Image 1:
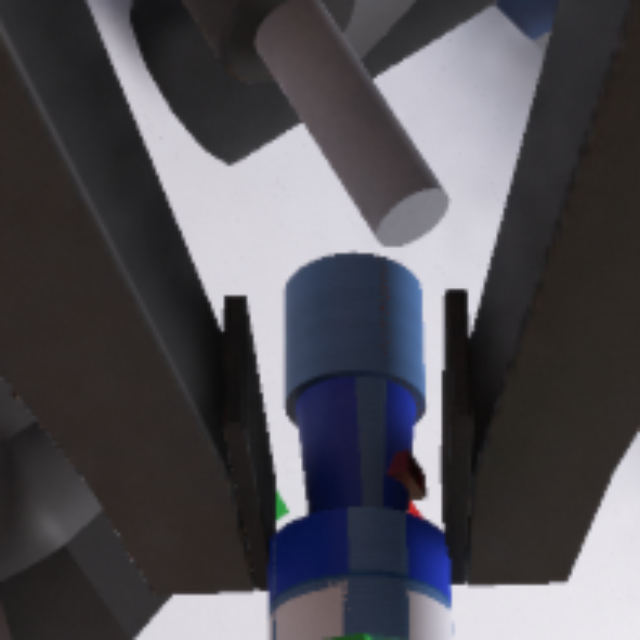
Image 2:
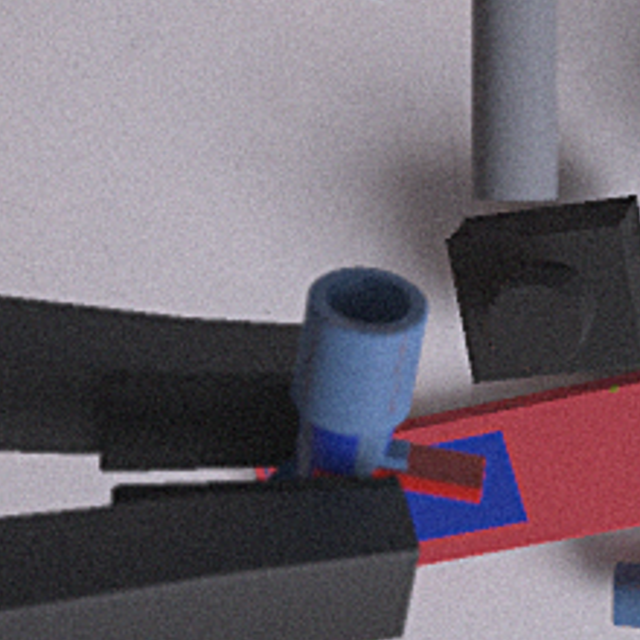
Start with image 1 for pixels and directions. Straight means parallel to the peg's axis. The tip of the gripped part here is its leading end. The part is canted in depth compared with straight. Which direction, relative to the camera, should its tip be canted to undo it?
Toward the camera
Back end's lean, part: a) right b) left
b
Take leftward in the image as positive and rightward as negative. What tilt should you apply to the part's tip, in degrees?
25.2°
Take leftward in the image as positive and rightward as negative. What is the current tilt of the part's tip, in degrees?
-25.2°
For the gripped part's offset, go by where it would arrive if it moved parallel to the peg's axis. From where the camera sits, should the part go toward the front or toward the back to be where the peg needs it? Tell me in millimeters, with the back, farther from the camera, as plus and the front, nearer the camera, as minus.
+14 mm
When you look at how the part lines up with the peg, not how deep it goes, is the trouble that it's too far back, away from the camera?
No
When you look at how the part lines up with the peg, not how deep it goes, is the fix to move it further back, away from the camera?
Yes
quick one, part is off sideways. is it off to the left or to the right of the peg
to the left
